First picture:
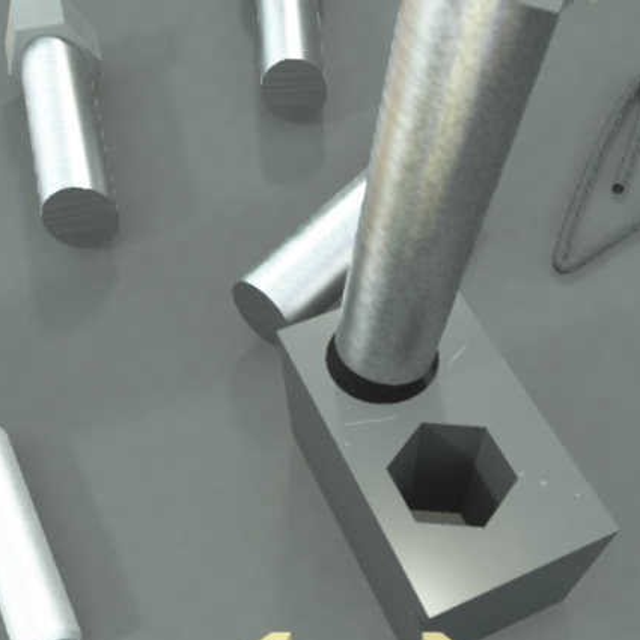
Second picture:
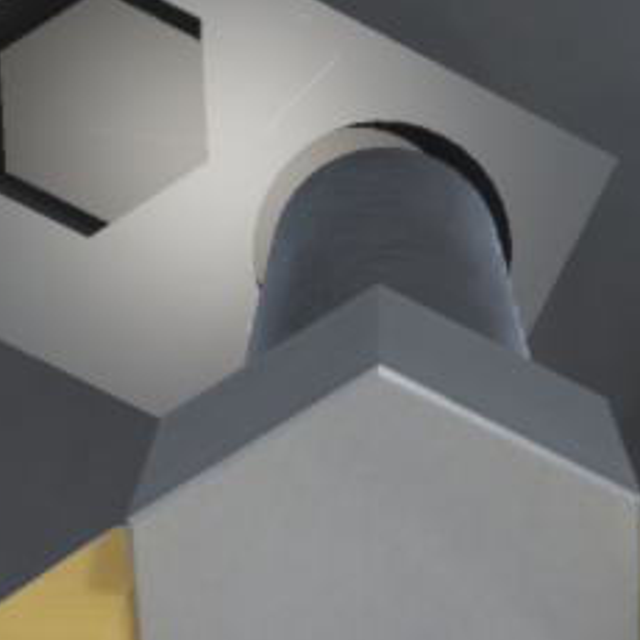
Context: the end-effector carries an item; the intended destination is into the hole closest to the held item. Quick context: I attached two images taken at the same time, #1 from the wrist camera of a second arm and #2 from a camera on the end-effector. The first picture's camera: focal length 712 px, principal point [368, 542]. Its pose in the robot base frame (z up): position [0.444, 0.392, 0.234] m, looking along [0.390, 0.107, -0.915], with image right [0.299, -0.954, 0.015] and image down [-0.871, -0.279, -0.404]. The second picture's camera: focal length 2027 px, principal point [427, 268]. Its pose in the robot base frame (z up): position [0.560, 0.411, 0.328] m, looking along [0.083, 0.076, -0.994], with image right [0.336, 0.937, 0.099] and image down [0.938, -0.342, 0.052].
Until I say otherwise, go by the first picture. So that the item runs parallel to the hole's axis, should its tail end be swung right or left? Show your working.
Tip at [385, 345]
50 mm back along its center line: [427, 195]
If it were straight, that would be at [392, 206]
The difference has a component of 34.2 px right
At about 4.21 px/mm, that's 34.2 / 4.21 = 8.1 mm
Its tail end leans asin(8.1 / 50) = 9° that way, so its tip points left
Final answer: left

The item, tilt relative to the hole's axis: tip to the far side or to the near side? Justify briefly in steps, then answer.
Tip at [385, 345]
50 mm back along its center line: [427, 195]
If it were straight, that would be at [392, 206]
The difference has a component of 16.1 px to the far side
At about 3.03 px/mm, that's 16.1 / 3.03 = 5.3 mm
Its tail end leans asin(5.3 / 50) = 6° that way, so its tip points to the near side
Final answer: near side

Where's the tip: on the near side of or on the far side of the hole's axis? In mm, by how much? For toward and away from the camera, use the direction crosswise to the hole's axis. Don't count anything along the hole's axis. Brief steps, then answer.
Tip at [385, 345], hole at [382, 356]
Gap along the axis ≈ 4.1 mm
Pushed straight in, it lands at [384, 354]
Its miss has a component of 2.3 px to the far side
Scale that way ≈ 2.65 px/mm
Offset = 2.3 / 2.65 = 0.9 mm
Final answer: 0.9 mm to the far side
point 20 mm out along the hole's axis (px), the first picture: [384, 310]
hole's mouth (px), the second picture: [383, 250]
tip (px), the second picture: [385, 259]
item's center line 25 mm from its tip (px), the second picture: [386, 307]
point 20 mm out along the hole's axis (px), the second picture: [395, 257]
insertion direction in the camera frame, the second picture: [-0.10, -0.05, 0.99]
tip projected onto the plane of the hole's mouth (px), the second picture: [383, 258]

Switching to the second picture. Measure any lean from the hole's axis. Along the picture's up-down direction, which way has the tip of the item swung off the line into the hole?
Upward

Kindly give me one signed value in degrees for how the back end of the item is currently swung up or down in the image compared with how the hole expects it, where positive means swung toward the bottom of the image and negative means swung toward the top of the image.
+10°
